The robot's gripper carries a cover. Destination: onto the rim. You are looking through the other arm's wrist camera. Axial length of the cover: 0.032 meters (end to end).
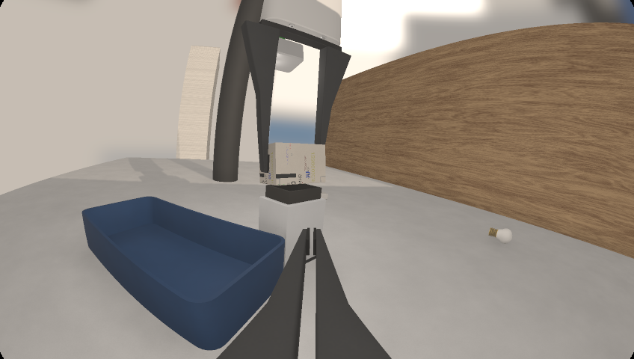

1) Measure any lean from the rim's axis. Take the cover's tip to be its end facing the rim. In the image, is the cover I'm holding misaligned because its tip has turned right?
Yes
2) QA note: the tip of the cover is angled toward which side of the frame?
Right
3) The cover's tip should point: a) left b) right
a
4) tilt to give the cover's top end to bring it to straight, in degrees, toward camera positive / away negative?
+5°
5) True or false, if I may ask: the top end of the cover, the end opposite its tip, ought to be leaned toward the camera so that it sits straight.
True
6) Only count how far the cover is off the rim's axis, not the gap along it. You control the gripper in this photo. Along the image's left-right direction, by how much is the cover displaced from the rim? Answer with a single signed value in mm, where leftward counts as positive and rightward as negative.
+2.4 mm
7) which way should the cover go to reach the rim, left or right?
right
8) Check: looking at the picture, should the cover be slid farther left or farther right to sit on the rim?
Farther right
